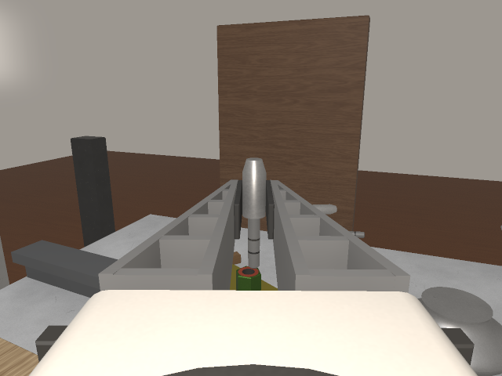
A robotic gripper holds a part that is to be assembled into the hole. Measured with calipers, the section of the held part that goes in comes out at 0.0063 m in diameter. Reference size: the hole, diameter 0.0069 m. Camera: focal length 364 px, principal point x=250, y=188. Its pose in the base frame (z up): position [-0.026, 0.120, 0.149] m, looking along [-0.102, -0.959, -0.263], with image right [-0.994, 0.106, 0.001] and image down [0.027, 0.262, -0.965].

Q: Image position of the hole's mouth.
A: x=248, y=271
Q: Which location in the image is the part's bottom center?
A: x=253, y=266
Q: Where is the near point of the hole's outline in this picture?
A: x=248, y=274
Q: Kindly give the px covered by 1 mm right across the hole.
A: 1.8
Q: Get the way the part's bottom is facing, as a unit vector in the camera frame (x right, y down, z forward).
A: [0.00, 0.96, 0.26]
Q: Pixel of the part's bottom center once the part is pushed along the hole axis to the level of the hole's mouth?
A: x=253, y=269
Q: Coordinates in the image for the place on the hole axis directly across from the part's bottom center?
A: x=248, y=269
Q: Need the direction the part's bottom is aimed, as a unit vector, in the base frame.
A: [0.00, 0.00, -1.00]
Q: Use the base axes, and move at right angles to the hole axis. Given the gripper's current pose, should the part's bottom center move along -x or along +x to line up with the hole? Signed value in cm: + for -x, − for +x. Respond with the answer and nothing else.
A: -0.3
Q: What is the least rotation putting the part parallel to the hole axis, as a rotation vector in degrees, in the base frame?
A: [0, 0, 0]
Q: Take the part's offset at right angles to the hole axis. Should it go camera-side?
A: Yes.
